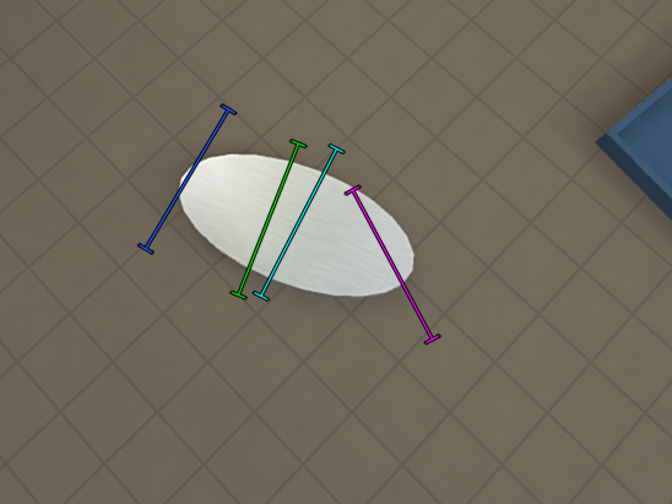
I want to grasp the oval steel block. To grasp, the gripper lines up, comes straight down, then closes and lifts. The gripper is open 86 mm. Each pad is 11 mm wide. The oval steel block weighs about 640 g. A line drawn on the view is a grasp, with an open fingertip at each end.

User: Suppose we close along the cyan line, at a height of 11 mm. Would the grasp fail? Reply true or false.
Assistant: false
